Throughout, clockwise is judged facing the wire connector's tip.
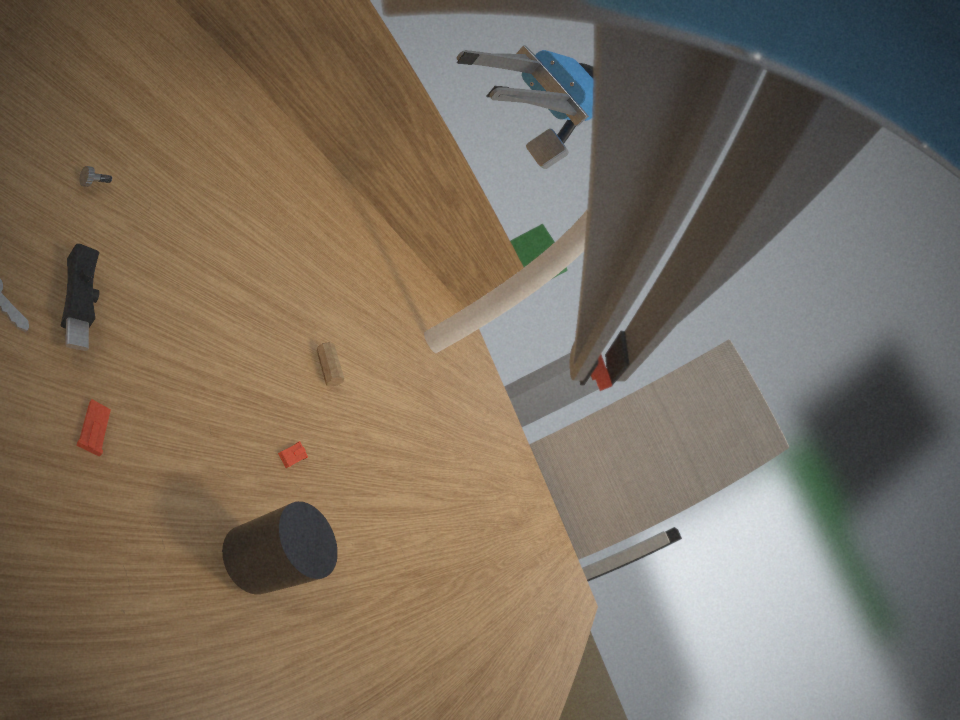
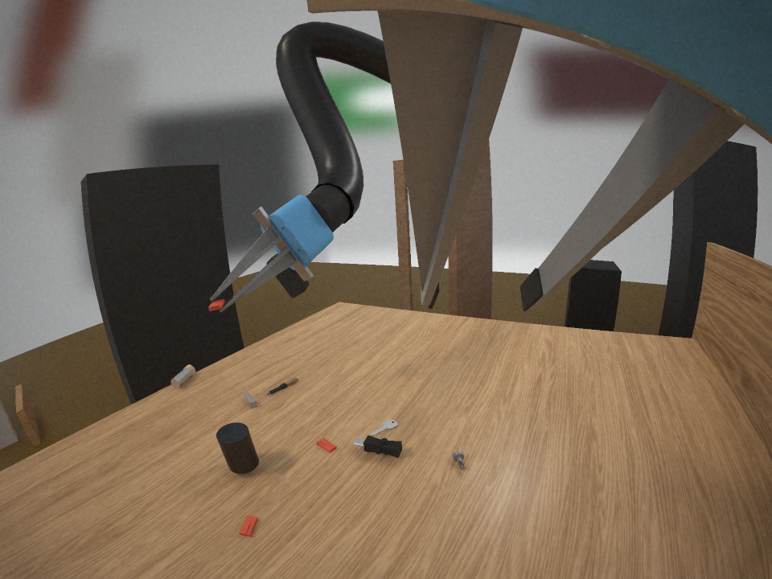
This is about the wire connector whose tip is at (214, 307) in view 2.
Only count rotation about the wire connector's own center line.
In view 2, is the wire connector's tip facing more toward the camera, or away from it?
toward
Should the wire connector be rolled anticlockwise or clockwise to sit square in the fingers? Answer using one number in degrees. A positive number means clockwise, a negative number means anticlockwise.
-27
